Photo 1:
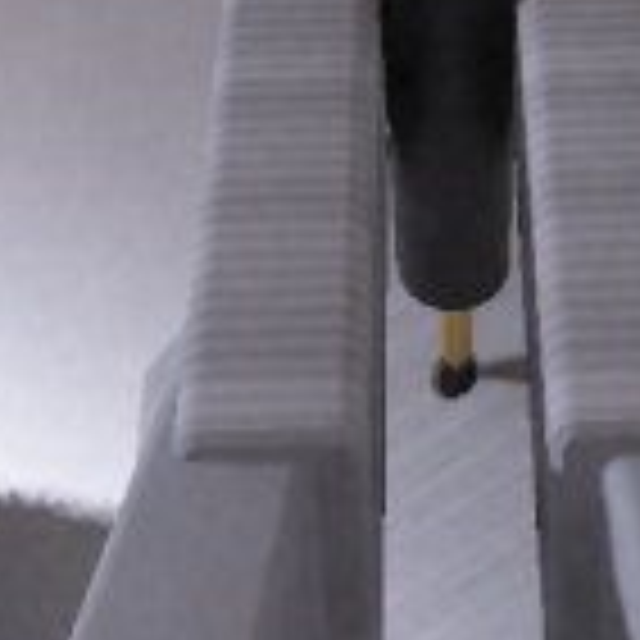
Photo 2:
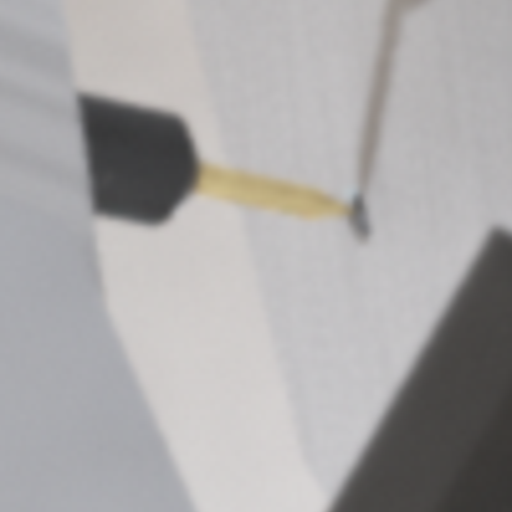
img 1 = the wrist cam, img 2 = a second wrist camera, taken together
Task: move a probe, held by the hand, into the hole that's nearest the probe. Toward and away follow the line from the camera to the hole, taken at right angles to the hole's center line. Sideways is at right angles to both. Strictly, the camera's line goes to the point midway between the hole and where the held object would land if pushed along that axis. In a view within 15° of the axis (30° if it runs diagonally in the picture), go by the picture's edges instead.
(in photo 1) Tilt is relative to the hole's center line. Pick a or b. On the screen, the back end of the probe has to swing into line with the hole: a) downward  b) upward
a

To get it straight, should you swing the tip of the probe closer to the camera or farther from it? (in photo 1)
closer

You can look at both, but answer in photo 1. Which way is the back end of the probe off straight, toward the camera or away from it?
Toward the camera, by 19°.
